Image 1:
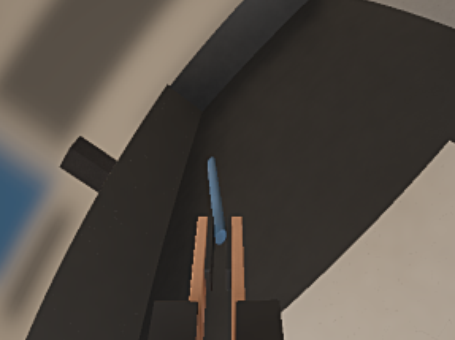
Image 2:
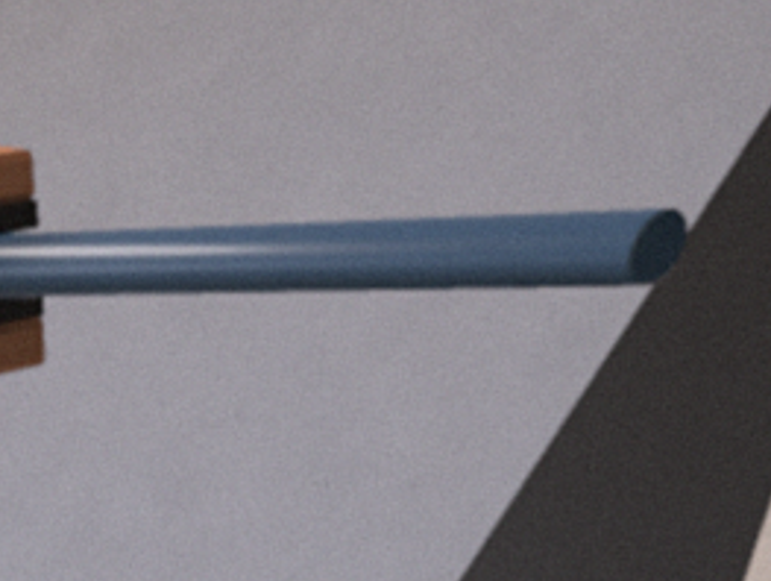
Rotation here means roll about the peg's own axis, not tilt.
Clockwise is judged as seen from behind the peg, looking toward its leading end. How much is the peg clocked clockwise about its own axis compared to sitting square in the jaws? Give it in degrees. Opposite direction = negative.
20

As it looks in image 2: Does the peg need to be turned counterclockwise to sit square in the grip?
no

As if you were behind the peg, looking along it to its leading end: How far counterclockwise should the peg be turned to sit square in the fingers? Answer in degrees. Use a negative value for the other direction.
20

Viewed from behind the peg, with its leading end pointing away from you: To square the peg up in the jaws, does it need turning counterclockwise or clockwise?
counterclockwise
